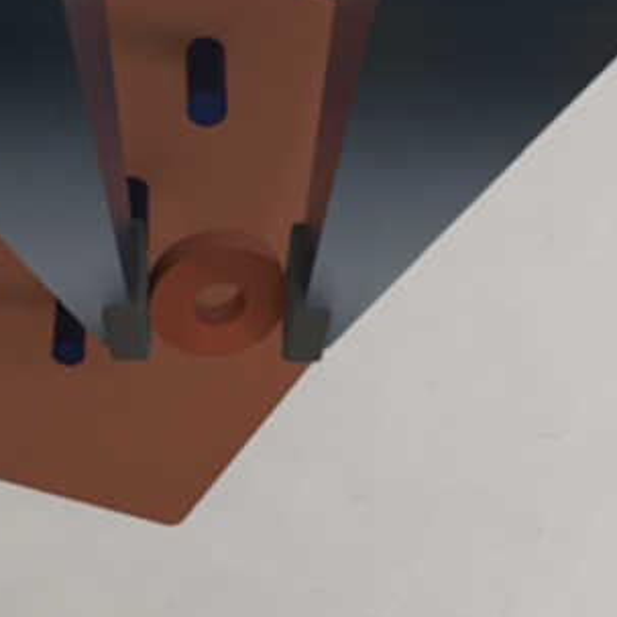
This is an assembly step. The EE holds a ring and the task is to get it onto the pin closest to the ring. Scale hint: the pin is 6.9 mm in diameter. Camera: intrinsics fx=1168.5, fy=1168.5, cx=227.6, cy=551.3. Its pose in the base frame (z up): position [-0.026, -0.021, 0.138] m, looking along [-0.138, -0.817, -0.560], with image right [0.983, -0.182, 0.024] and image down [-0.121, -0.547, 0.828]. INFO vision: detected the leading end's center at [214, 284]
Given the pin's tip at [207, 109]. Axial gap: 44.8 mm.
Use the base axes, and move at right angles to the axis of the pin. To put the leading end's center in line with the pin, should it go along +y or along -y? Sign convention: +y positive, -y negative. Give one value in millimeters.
-3

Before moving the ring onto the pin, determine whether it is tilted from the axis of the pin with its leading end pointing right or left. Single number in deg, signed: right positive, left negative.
-8

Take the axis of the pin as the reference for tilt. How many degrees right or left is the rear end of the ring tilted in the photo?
8° right.

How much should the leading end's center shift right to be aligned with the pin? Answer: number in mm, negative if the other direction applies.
0

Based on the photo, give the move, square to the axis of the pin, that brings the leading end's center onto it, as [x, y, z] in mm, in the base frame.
[-1.1, -3.5, 0.0]

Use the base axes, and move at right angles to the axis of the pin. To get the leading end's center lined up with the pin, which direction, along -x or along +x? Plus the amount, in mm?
-x, 1 mm

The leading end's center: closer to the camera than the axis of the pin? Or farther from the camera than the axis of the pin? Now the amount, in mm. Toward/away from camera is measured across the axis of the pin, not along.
closer, 4 mm

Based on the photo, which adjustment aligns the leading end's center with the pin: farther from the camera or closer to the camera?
farther

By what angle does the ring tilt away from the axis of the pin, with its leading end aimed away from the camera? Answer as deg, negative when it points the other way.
3

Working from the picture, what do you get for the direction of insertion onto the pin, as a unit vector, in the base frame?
[0.00, 0.00, -1.00]
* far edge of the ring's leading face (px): [216, 336]
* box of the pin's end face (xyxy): [185, 90, 228, 127]
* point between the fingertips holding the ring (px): [216, 325]
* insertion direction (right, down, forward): [-0.02, -0.83, 0.56]
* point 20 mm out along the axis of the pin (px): [208, 189]
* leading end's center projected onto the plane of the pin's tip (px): [209, 89]
